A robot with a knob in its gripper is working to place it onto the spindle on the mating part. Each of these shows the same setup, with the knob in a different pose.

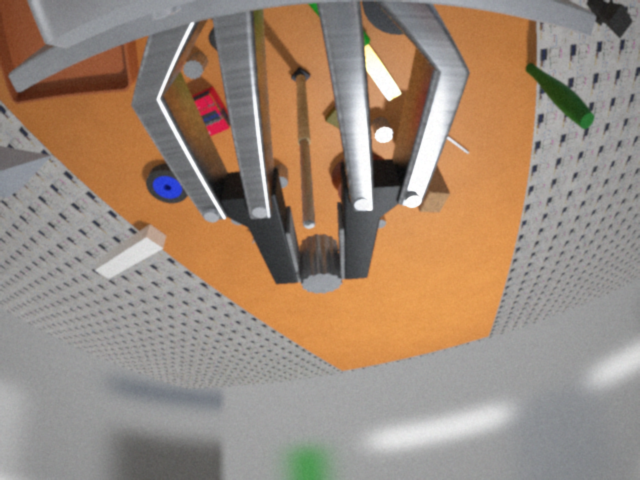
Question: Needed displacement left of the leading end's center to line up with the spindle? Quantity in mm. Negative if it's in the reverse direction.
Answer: 3.5

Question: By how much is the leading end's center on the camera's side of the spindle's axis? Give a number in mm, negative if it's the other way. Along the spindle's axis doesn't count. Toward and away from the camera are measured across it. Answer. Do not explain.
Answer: -0.8

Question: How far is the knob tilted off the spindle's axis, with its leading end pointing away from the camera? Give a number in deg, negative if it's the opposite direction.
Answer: 0.0

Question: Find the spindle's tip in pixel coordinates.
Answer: (309, 225)

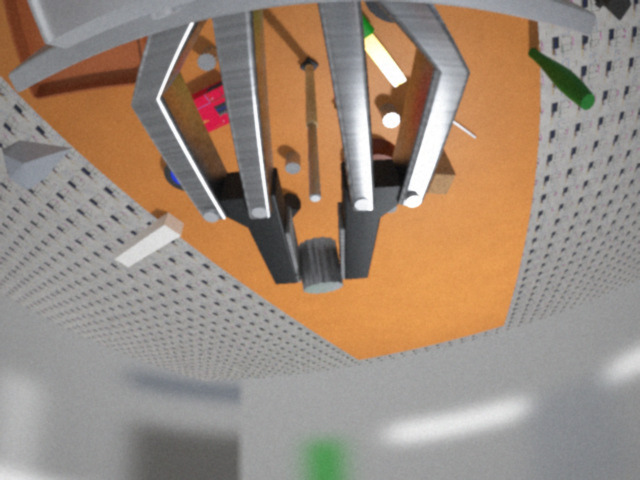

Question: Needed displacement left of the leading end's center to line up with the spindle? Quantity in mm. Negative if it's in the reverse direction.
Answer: -0.2

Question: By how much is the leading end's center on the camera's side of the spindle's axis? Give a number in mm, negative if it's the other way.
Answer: 2.5

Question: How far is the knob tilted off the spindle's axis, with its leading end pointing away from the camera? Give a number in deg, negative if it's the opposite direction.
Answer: -12.2

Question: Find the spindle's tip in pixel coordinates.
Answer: (315, 198)

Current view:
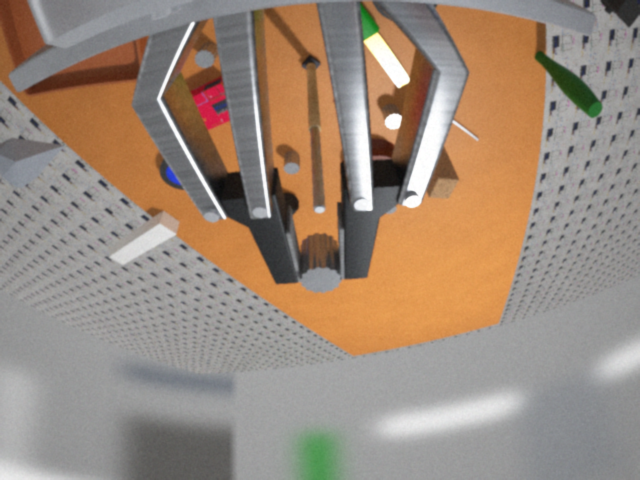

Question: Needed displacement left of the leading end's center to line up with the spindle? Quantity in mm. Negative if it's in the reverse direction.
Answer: -1.0

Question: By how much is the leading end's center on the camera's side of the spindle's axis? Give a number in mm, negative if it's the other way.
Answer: -1.8

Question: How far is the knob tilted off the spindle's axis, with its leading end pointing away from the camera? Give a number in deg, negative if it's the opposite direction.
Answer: 11.2

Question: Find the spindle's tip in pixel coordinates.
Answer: (319, 209)

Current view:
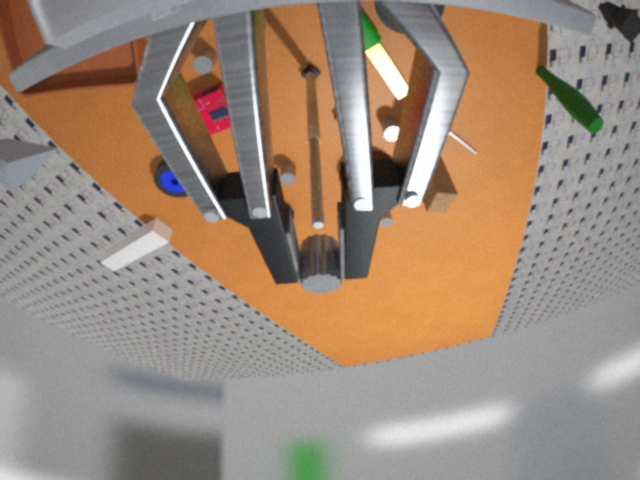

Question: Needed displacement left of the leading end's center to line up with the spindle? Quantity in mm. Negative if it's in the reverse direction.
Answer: 0.0

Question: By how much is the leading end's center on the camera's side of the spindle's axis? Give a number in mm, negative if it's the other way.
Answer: 0.0

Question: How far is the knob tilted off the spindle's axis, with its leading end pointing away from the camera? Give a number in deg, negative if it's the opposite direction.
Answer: 0.0

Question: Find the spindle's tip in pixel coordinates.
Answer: (318, 225)

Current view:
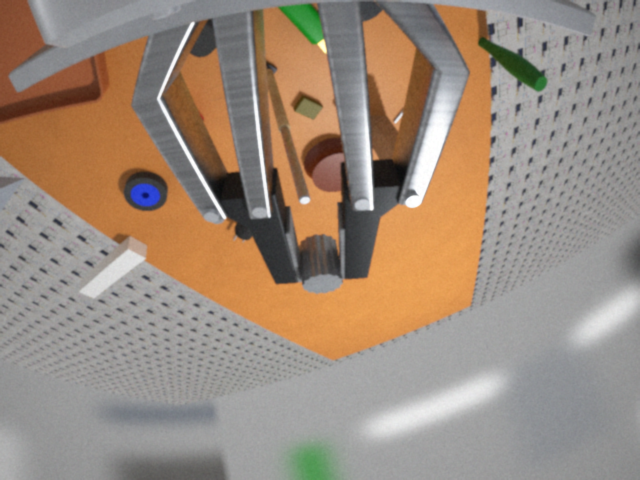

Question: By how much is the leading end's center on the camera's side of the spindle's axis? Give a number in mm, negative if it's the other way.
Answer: 0.0

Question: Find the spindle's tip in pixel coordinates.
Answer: (304, 200)

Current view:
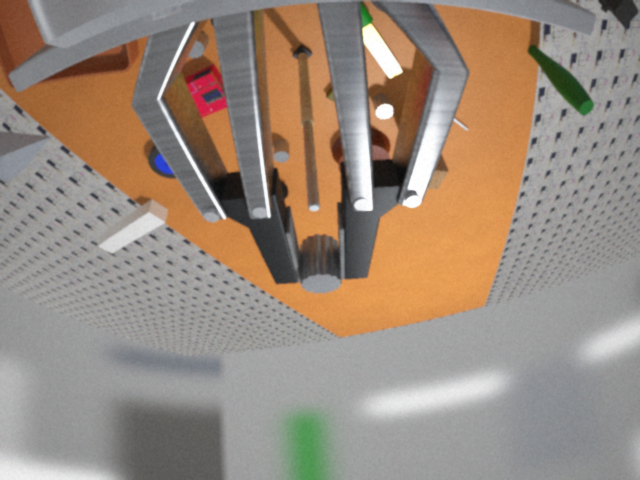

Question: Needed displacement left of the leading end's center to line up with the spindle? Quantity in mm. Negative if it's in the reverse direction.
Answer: 1.0

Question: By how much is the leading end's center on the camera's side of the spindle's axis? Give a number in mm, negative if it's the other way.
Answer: 2.5

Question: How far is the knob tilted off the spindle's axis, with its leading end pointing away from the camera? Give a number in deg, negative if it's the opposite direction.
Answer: 5.4

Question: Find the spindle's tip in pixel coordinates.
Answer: (314, 208)

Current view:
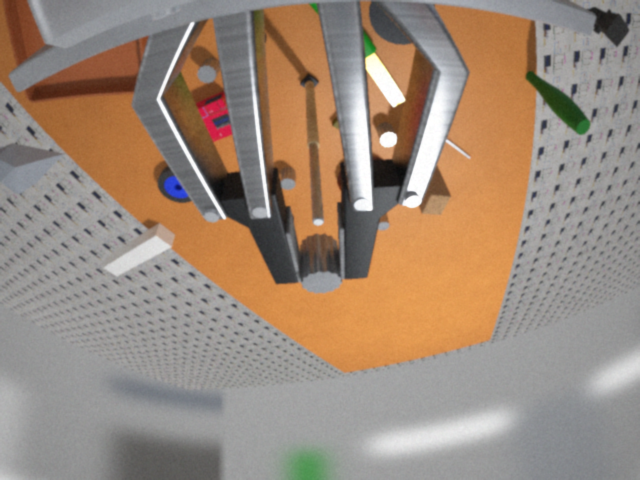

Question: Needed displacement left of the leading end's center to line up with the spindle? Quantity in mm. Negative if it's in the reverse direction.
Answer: -0.4

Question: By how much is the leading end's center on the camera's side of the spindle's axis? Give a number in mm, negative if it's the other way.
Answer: 6.9

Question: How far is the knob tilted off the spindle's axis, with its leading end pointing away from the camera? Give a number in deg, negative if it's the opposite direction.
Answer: 2.1

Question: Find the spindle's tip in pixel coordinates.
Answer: (318, 222)

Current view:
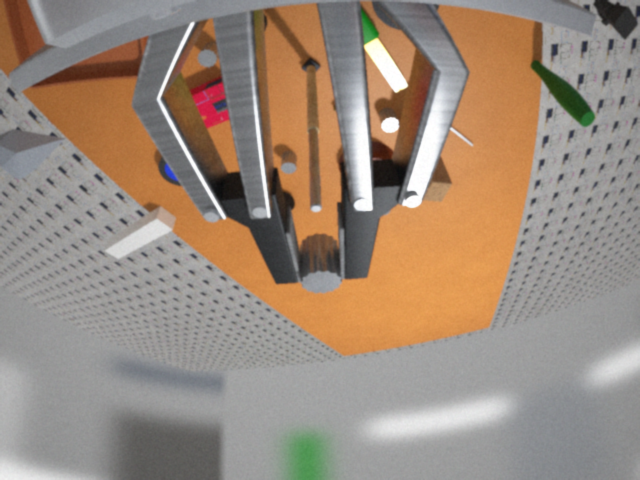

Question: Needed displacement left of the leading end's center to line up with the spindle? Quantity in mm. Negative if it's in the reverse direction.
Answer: 0.7

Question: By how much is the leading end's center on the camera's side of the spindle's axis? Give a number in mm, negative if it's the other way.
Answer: 3.6

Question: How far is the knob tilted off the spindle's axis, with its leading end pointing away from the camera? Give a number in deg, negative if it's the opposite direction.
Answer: 6.1

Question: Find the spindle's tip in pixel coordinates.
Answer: (315, 208)
